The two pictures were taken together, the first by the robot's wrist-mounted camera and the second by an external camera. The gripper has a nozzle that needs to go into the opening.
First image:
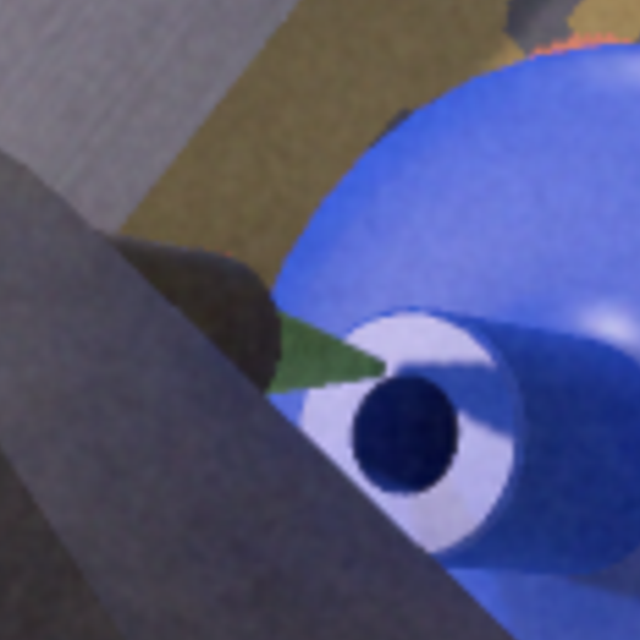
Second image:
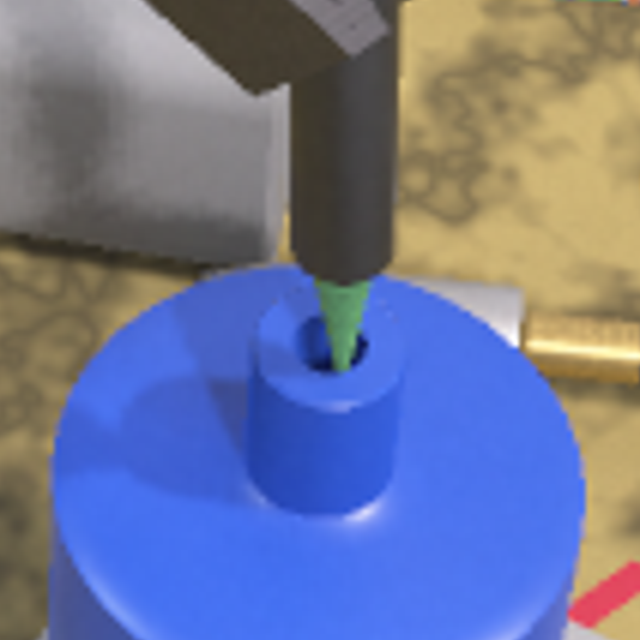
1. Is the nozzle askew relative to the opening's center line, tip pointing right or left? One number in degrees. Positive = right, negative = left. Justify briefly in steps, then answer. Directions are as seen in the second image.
Tip at [342, 367]
30 mm back along its center line: [344, 140]
If it were straight, that would be at [364, 144]
The difference has a component of 20.0 px left
At about 12.85 px/mm, that's 20.0 / 12.85 = 1.6 mm
Its tail end leans asin(1.6 / 30) = 3° that way, so its tip points right
Answer: 3
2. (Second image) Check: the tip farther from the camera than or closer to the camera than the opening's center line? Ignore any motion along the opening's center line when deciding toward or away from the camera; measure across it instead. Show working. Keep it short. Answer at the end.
The second image: tip at [342, 367], opening at [329, 343]
The first image: tip at [376, 367], opening at [404, 434]
Let g be the gap along the axis, d the offset away from the second image's camera, and s the offset to the right in the second image
s ≈ 1.2 mm
In the second image it looks -1.9 mm out along the axis: 0.59 g + 0.81 d = -1.9
In the first image it looks -3.2 mm across the axis (down is positive): 1.0 d + 0.03 s = -3.2
Solving: g = 1.2 mm, d = -3.2 mm
Answer: Closer
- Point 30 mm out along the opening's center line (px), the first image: [43, 388]
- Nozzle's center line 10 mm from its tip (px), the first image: [275, 352]
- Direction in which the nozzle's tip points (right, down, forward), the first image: [0.65, 0.12, 0.75]
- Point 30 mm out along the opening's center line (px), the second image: [350, 121]
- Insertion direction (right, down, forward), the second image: [0.03, 0.68, 0.73]
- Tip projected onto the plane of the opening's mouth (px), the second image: [341, 376]
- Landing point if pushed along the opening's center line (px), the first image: [389, 369]
